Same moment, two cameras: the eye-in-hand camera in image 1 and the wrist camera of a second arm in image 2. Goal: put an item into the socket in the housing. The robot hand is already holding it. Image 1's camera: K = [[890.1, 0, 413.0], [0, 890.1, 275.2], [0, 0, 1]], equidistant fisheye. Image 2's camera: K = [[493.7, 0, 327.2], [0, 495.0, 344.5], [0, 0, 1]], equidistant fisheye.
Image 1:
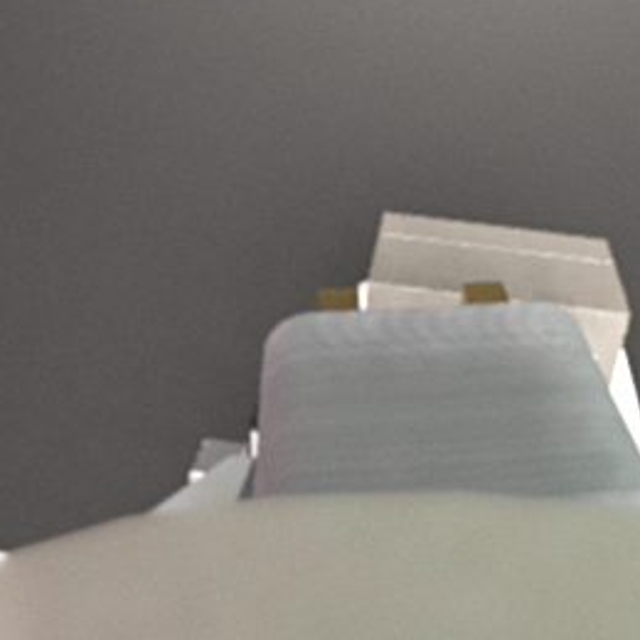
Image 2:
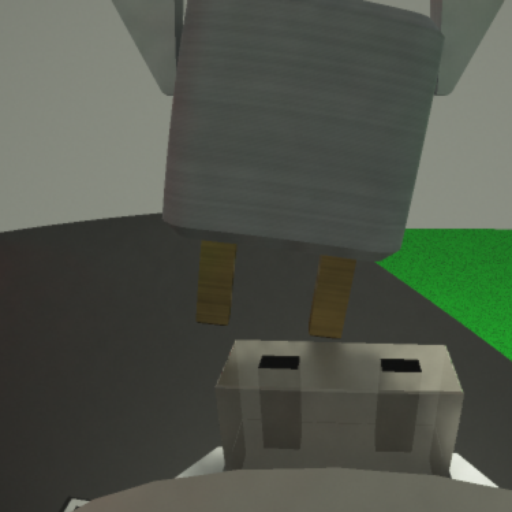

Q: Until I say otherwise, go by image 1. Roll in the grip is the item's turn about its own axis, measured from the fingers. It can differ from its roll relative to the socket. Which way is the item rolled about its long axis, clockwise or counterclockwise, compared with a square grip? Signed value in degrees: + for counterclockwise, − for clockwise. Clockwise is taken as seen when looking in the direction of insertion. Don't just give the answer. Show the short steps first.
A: Across its leading end, its midline runs from [318, 300] to [501, 291]
Square in the fingers, that would run from [318, 300] to [501, 291]
So it's rolled about 0°
So: 0
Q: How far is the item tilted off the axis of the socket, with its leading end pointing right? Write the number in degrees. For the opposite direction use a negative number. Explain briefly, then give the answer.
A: Leading end at [410, 295]
30 mm back along its center line: [433, 408]
If it were straight, that would be at [395, 406]
The difference has a component of 37.2 px right
At about 8.01 px/mm, that's 37.2 / 8.01 = 4.6 mm
Its rear end leans asin(4.6 / 30) = 9° that way, so its leading end points left
So: -9
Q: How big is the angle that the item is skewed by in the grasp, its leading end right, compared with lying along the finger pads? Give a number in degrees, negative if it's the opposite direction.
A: -9
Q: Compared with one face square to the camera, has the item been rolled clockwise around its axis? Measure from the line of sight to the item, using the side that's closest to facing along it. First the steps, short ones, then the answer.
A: Across its leading end, its midline runs from [318, 300] to [501, 291]
Square to the camera, that would run from [320, 313] to [500, 277]
So it's rolled about 10° clockwise
So: Yes
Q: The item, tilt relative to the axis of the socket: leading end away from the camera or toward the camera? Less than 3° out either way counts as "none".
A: none
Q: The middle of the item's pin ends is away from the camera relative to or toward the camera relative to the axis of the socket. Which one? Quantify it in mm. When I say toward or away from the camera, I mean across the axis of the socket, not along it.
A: Toward, 10.3 mm
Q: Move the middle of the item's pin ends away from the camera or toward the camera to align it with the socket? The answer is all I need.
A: Away
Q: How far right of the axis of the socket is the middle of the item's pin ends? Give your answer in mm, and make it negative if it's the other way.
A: -13.3
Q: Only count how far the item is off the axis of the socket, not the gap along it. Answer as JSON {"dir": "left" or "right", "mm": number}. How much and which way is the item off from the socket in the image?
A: {"dir": "left", "mm": 13.3}
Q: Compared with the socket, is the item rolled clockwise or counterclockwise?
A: Counterclockwise
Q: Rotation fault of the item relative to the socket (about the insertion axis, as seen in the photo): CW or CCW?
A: CCW
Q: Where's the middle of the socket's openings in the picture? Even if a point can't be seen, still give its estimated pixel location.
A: [492, 347]
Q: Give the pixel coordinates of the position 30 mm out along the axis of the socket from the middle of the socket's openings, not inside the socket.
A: [496, 462]
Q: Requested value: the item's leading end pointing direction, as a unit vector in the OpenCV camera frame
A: [-0.10, -0.45, 0.89]
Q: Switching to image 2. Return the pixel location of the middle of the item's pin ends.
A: [268, 327]
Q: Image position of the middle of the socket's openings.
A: [340, 363]
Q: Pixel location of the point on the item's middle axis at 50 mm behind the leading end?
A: [308, 62]
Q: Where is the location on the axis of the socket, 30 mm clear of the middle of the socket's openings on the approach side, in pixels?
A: [344, 196]
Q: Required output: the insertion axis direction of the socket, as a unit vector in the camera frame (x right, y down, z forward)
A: [-0.01, 0.89, 0.46]
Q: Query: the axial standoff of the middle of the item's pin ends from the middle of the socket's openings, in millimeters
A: 2.6 mm
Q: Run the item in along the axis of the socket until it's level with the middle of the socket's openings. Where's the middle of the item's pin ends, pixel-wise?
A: [269, 339]
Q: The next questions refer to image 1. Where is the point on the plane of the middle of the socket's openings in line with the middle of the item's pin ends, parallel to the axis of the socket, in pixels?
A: [411, 287]
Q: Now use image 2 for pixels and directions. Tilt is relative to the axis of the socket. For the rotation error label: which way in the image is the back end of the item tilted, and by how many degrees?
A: Right, 9°
